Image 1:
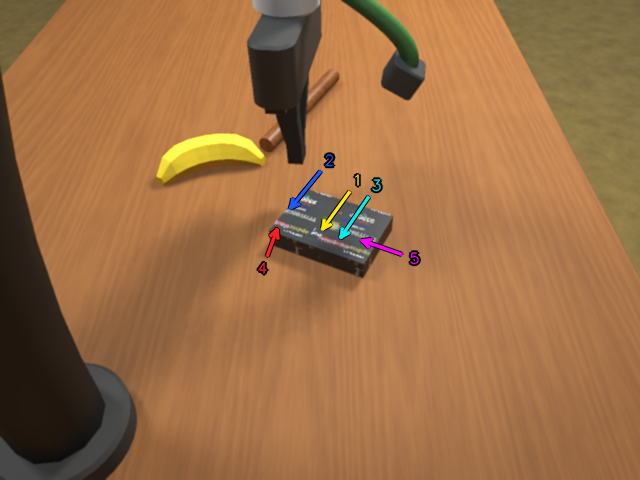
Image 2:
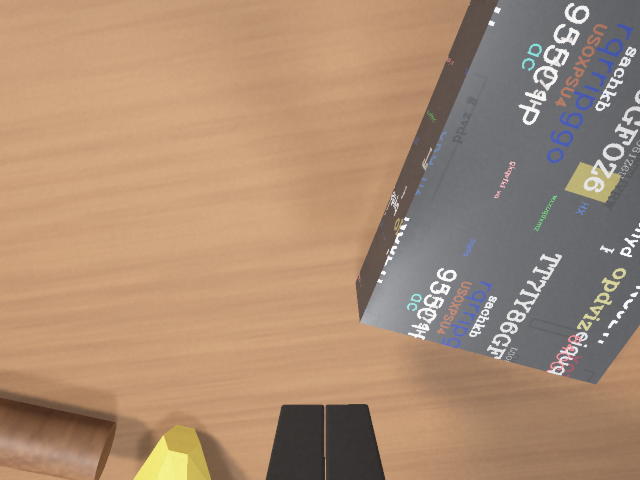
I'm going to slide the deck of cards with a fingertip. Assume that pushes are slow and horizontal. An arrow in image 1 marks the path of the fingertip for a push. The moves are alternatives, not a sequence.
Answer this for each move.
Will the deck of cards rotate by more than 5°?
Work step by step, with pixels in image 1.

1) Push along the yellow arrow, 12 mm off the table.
Center of mass: [331, 230]
Path: [349, 192] to [322, 228]
Looking along the push, its line passes 6 mm right of the center of mass.
Pushing on the right turns it counterclockwise.
Answer: Yes

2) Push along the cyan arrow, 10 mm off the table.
Center of mass: [331, 230]
Path: [368, 197] to [341, 237]
Looking along the push, its line passes 12 mm left of the center of mass.
Pushing on the left turns it clockwise.
Answer: Yes
